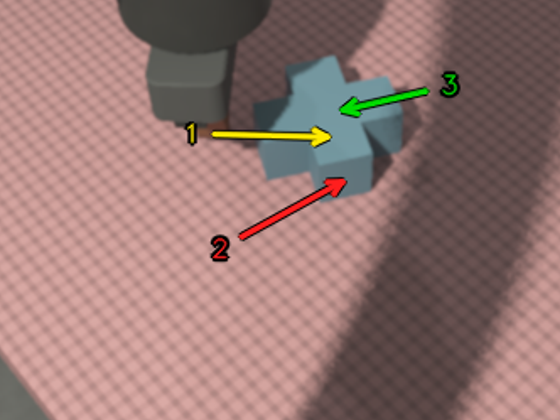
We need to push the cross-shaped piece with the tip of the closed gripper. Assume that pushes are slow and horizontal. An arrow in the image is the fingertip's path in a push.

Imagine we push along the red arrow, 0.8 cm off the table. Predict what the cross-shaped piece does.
It slides, and turns counterclockwise by about 30° (seen from above).
